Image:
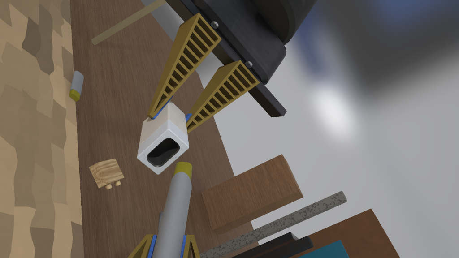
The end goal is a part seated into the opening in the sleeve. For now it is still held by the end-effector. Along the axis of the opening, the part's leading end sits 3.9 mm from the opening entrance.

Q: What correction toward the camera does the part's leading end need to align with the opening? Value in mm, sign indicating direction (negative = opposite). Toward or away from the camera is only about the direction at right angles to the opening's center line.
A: 10.6
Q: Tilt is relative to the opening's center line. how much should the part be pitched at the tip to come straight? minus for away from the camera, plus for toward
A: -5°
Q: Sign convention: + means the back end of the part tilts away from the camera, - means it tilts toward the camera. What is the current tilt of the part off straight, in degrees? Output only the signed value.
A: +5
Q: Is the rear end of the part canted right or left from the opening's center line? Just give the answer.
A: Left
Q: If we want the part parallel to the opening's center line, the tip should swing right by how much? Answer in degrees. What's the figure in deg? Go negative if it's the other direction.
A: -9
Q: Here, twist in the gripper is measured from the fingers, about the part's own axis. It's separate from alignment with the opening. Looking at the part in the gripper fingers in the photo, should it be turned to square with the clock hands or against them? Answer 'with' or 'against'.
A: against
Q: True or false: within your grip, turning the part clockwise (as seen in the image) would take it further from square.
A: True
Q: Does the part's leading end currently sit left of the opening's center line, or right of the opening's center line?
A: Right
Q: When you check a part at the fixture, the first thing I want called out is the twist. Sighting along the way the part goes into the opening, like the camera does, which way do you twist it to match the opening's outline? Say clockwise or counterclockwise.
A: clockwise
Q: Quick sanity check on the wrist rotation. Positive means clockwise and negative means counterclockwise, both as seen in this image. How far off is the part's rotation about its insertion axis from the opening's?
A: -42°
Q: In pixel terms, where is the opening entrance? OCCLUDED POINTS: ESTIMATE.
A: [163, 152]
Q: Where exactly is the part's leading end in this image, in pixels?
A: [183, 174]
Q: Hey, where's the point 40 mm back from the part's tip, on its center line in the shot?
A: [171, 234]
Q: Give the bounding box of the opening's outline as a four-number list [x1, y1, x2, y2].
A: [148, 139, 178, 166]
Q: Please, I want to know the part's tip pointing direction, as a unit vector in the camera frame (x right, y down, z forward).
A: [0.00, -0.48, 0.88]
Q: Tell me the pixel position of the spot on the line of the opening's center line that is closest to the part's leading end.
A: [163, 156]
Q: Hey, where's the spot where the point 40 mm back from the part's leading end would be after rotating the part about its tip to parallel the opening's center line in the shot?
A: [187, 227]
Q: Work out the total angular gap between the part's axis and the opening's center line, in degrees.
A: 11 deg
